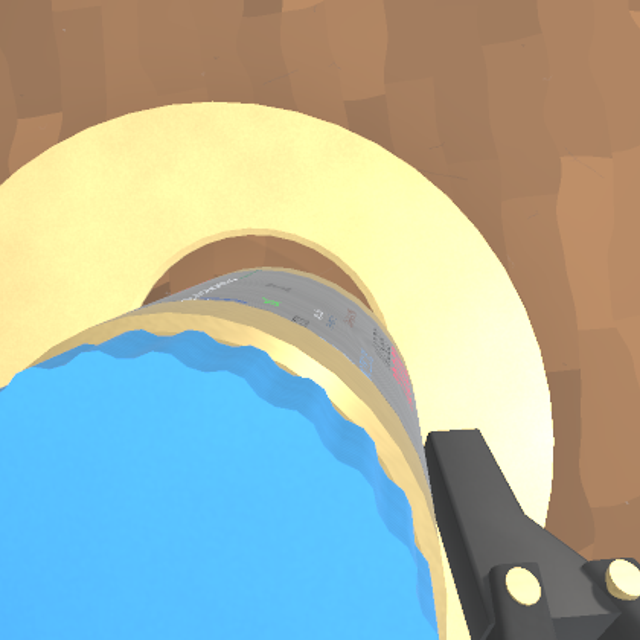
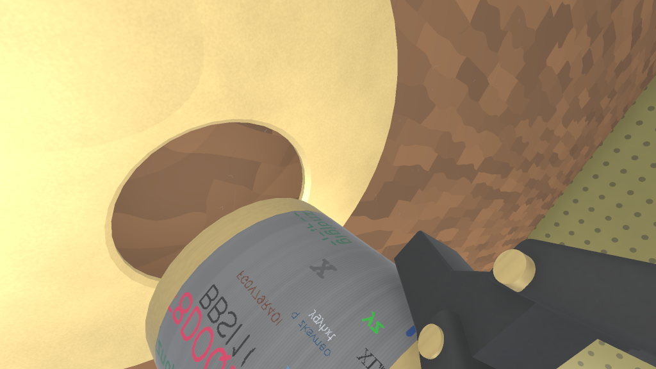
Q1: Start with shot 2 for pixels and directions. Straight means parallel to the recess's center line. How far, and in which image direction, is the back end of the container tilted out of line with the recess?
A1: 6° to the right
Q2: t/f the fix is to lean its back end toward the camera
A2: false
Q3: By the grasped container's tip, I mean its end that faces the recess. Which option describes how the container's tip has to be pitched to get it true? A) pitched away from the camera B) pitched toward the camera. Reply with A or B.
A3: B
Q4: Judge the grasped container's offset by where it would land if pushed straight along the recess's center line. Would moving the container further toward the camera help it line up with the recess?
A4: Yes
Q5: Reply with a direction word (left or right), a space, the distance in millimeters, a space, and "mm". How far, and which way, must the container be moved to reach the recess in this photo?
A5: right 6 mm
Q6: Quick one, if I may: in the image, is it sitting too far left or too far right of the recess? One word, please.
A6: left
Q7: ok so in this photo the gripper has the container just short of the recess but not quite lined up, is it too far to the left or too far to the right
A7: too far to the left
